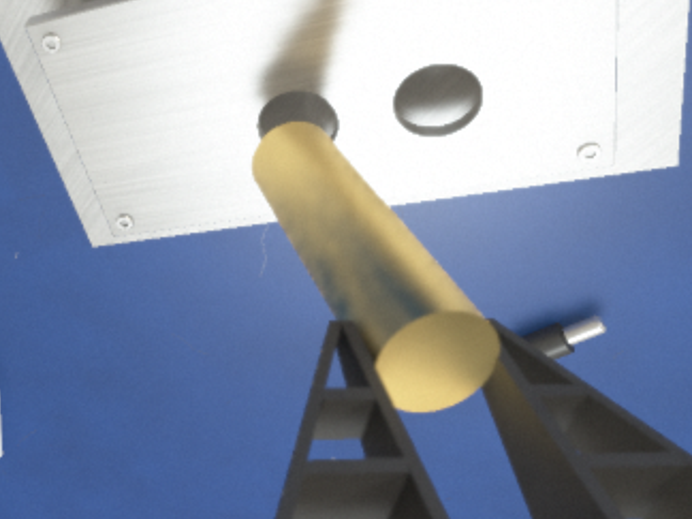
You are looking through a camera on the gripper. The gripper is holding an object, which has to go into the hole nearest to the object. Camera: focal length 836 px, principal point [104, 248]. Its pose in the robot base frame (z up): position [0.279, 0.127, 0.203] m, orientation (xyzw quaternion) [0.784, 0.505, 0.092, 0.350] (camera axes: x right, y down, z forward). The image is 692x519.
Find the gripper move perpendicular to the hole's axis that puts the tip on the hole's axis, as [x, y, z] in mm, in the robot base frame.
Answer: [0.8, 0.3, 0.0]
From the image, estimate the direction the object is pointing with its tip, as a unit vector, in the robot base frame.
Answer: [0.02, -0.35, -0.94]
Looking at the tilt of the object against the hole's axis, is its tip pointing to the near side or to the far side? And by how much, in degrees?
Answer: far side, 10°
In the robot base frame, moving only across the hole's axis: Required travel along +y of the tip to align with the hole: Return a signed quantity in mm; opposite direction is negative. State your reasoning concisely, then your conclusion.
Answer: Move right ≈ 0.6 mm, along [0.41, 0.91, 0.00]
Move to the far side ≈ 0.6 mm, along [0.91, -0.41, 0.00]
y: 0.6 × 0.91 + 0.6 × -0.41 = 0.3 mm
So: +0.3
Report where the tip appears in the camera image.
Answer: [292, 161]
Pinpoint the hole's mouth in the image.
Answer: [297, 126]
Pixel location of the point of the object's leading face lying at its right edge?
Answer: [333, 157]
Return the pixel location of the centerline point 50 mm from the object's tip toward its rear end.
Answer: [375, 277]
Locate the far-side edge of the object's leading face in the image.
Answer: [292, 198]
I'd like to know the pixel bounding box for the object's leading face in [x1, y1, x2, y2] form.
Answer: [251, 121, 333, 198]
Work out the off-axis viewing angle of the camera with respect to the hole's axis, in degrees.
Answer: 32°
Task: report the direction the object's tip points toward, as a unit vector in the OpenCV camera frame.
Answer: [-0.10, -0.50, 0.86]
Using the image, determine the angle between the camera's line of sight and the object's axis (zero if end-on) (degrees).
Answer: 30°
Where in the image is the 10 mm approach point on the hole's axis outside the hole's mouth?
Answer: [296, 149]
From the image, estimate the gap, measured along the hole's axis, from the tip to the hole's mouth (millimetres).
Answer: 15.9 mm
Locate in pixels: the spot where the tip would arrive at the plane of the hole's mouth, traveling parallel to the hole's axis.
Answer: [295, 124]
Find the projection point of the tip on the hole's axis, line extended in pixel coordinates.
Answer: [295, 163]
